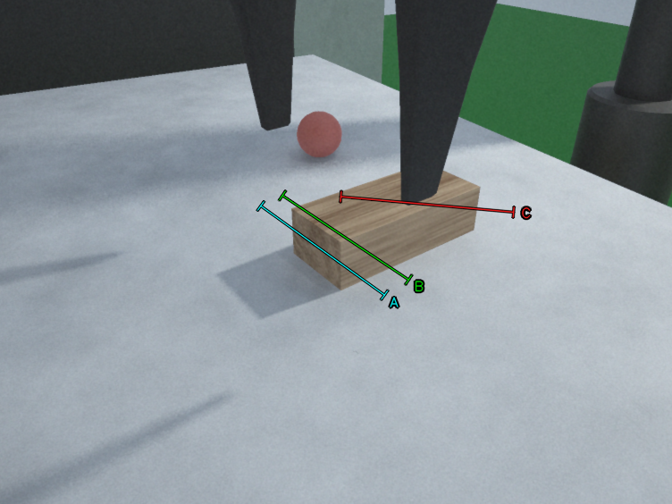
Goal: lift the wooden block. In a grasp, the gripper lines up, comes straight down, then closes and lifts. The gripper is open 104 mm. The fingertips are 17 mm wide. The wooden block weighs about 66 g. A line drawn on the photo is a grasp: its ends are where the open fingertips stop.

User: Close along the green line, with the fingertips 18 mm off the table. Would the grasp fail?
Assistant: No.
